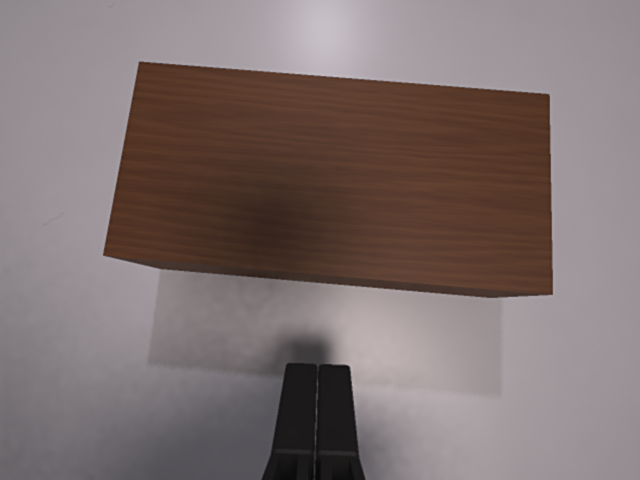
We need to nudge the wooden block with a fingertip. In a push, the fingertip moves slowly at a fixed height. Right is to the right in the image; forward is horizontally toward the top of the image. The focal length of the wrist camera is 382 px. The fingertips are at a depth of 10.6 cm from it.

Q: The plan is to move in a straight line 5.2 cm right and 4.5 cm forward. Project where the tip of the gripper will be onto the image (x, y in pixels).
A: (490, 227)

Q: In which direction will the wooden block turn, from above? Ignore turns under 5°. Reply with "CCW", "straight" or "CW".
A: CCW
